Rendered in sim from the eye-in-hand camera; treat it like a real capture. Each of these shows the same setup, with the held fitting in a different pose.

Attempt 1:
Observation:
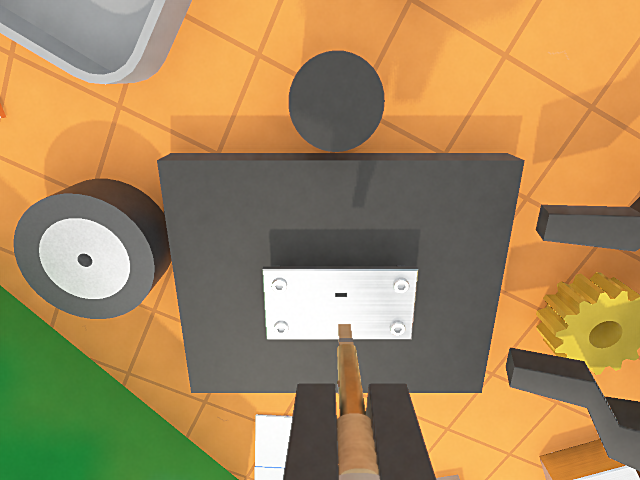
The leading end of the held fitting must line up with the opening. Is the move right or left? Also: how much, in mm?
0.0 mm

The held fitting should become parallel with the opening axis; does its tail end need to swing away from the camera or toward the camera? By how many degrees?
0 deg

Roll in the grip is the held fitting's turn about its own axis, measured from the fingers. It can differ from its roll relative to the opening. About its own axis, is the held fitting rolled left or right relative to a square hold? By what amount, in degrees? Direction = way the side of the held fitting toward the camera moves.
0 deg

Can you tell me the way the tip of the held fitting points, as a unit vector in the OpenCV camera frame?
[0.00, -0.37, 0.93]

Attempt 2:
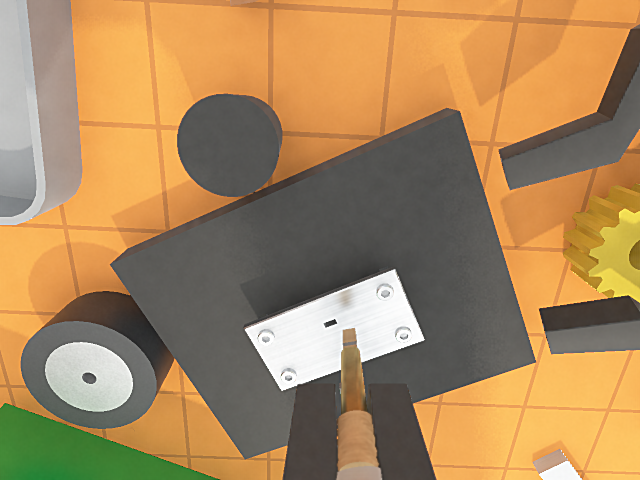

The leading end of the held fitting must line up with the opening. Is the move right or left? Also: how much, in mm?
5.5 mm left

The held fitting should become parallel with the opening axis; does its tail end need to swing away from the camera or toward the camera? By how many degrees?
3 deg away

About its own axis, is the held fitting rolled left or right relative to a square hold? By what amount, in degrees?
12 deg left

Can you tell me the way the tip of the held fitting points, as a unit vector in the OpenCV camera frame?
[0.03, -0.32, 0.95]
